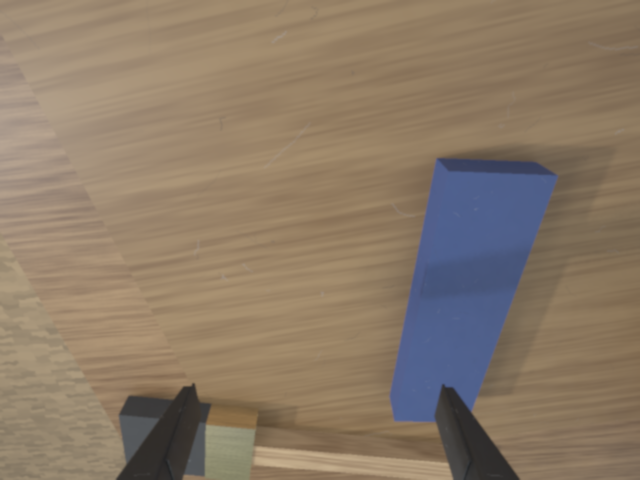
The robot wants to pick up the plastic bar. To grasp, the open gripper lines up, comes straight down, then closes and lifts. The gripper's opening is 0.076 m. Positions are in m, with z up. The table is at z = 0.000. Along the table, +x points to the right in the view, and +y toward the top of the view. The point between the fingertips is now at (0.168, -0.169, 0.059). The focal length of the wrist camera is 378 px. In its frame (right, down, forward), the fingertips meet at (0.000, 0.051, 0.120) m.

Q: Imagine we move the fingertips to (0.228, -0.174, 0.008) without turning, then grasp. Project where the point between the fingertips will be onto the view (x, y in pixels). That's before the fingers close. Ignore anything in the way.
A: (453, 307)

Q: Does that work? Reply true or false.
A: true

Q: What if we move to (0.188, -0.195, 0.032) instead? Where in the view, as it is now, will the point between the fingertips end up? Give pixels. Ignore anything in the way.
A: (366, 384)

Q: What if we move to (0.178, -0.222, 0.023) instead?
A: (339, 407)

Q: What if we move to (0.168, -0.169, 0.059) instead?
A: (318, 400)

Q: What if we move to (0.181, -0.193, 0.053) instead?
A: (356, 428)

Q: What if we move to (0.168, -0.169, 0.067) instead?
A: (318, 421)

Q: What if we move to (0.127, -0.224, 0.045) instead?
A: (221, 458)

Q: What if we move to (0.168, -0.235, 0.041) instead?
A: (318, 463)
